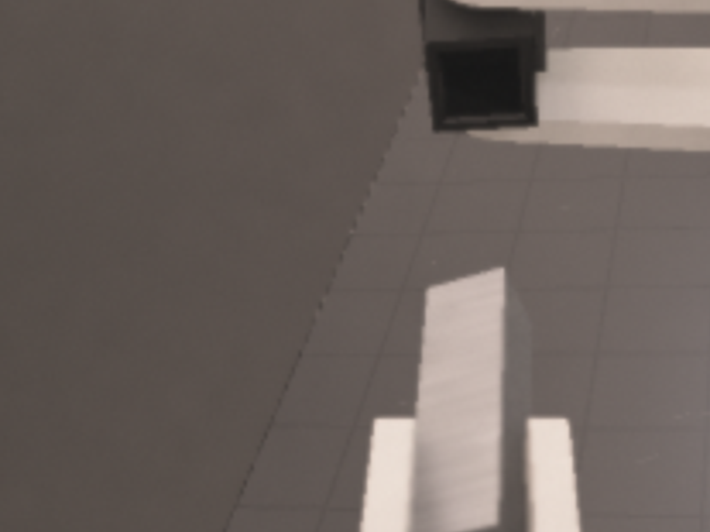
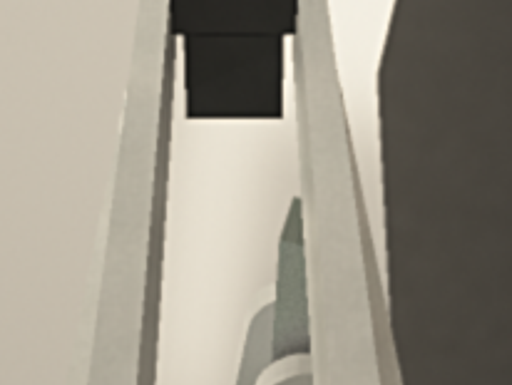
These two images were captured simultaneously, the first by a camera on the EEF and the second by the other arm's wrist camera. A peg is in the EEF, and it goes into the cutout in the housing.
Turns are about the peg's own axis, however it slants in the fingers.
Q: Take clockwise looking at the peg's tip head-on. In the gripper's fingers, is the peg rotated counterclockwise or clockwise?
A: Clockwise

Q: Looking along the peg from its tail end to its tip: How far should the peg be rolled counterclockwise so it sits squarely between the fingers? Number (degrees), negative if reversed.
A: -21

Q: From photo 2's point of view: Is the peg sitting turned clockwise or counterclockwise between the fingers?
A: Clockwise
